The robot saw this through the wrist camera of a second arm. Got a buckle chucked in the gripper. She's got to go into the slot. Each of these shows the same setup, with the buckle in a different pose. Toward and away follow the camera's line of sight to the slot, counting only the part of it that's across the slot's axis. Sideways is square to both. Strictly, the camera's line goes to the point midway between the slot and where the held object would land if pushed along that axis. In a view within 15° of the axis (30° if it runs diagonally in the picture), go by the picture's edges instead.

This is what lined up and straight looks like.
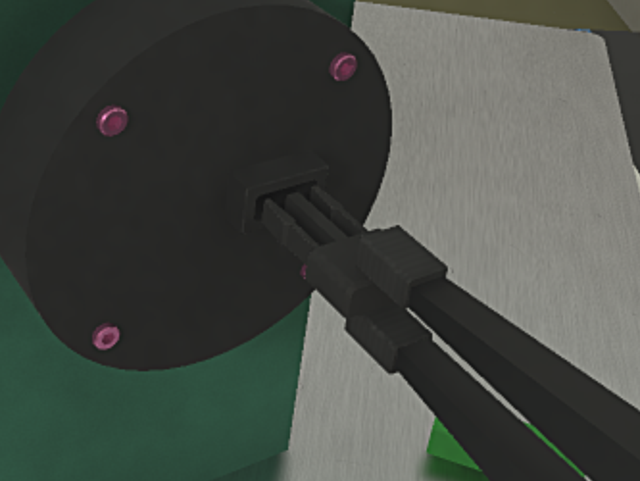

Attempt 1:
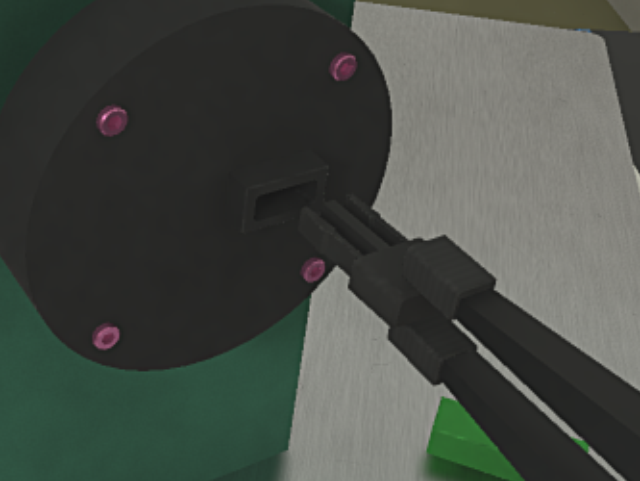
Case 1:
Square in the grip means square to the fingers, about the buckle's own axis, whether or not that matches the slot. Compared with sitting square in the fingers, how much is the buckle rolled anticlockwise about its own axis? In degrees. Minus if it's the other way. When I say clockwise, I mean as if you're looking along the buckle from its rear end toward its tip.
-2
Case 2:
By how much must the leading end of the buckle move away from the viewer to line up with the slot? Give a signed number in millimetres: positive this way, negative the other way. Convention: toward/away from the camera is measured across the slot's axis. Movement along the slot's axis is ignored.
-4
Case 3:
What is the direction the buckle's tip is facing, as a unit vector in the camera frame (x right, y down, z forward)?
[-0.51, -0.49, 0.71]

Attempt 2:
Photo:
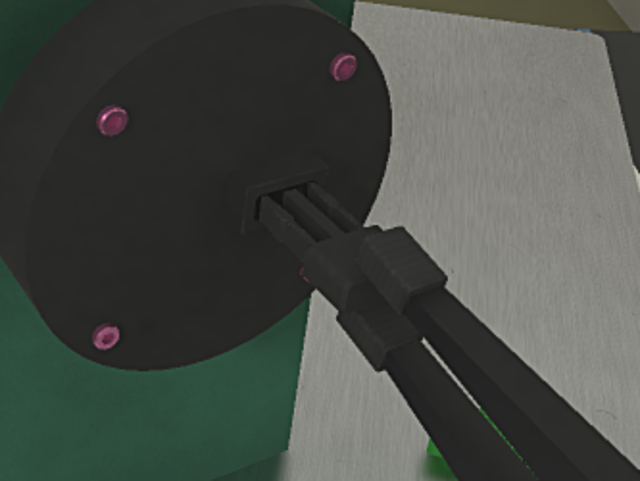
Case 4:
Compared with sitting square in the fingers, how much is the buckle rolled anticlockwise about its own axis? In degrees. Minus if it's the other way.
0
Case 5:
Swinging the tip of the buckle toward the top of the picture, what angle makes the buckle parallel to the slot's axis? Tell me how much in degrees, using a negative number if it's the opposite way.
0
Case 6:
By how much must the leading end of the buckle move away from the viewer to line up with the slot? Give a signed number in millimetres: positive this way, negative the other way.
0
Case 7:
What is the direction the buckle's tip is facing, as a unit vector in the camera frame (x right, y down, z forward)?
[-0.47, -0.48, 0.74]

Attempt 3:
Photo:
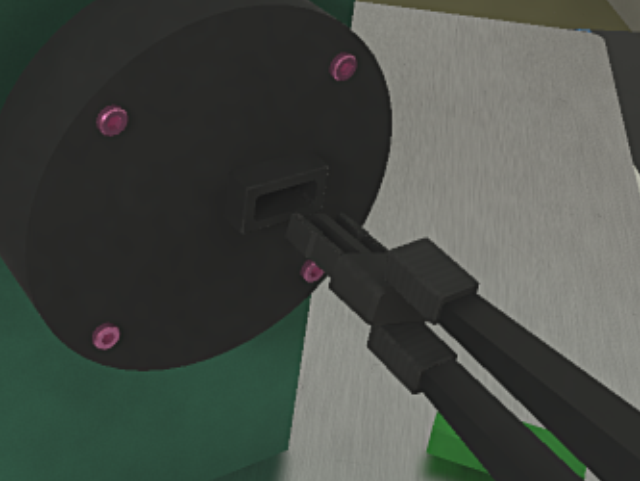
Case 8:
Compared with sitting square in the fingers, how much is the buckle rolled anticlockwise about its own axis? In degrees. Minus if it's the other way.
-15
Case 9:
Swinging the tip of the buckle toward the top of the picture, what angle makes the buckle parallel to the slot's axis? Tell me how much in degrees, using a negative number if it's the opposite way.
2
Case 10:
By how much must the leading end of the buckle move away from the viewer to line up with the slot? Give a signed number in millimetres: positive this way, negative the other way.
-5
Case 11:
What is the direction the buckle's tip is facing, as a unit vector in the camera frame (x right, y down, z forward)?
[-0.44, -0.42, 0.80]

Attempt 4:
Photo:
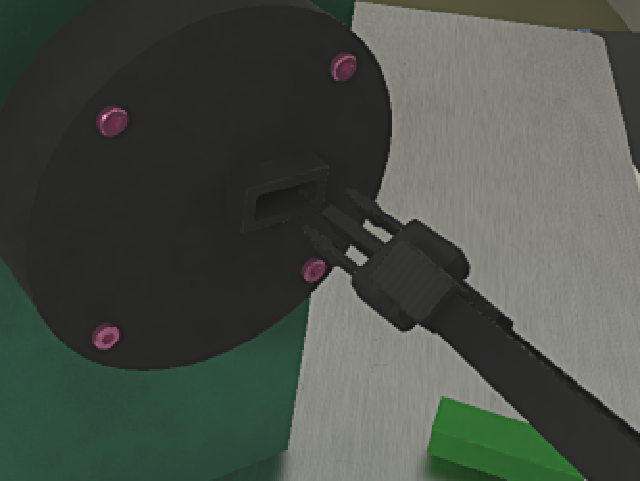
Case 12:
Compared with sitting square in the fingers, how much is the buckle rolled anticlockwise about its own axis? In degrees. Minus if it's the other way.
-18
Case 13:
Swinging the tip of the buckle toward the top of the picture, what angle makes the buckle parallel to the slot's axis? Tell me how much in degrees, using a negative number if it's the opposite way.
4
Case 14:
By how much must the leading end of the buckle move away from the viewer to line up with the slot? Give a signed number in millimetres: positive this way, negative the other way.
-4
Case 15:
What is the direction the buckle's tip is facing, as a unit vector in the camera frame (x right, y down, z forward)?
[-0.47, -0.39, 0.79]

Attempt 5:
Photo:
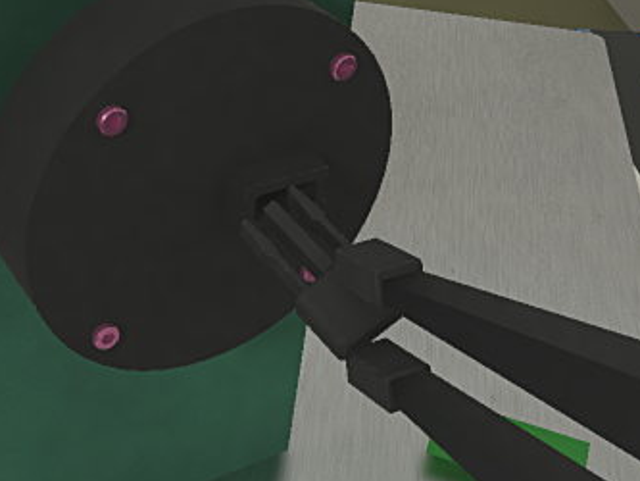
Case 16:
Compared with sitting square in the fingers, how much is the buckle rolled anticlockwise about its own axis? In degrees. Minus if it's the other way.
25
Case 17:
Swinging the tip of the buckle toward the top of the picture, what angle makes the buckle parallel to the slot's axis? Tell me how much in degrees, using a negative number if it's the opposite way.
-3
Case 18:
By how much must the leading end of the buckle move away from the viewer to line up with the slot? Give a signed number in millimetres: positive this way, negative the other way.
14
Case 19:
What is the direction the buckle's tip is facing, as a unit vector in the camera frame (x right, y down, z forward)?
[-0.59, -0.65, 0.48]

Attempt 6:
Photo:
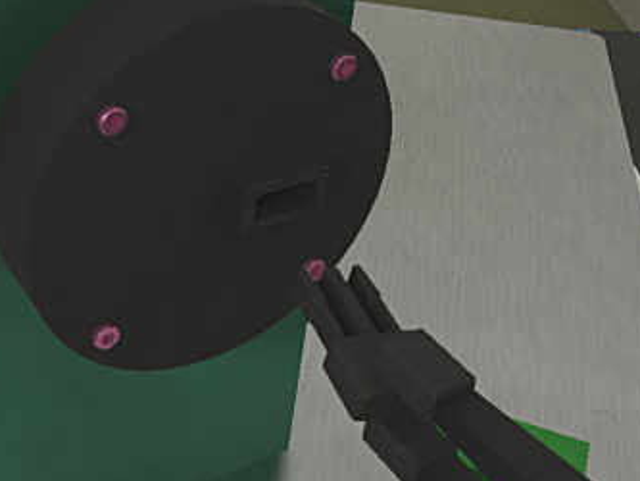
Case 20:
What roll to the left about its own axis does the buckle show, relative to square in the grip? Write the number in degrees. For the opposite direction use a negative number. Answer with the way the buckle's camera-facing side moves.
-6
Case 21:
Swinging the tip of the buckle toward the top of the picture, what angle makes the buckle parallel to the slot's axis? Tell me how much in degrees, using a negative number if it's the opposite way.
-12
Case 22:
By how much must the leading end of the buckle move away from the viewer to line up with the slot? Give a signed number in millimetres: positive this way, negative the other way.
0
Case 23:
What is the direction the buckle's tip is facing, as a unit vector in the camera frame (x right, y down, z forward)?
[-0.30, -0.60, 0.74]
